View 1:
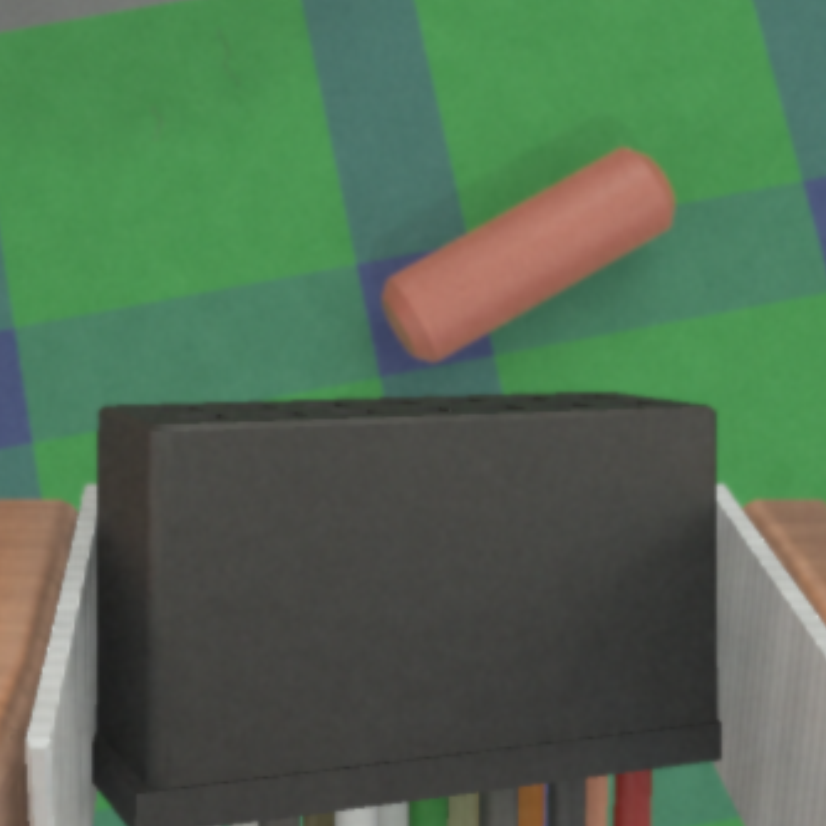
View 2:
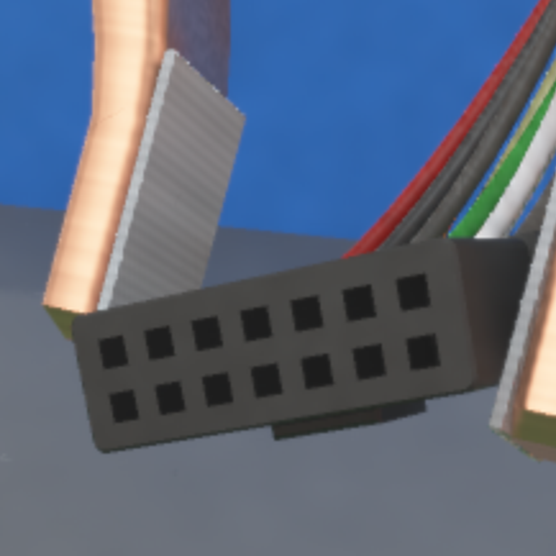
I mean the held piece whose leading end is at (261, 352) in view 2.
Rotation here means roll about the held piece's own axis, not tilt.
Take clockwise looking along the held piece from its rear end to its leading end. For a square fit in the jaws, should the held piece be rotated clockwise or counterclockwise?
Counterclockwise

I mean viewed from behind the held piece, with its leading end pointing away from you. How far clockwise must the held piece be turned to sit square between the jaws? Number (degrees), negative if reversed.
-20
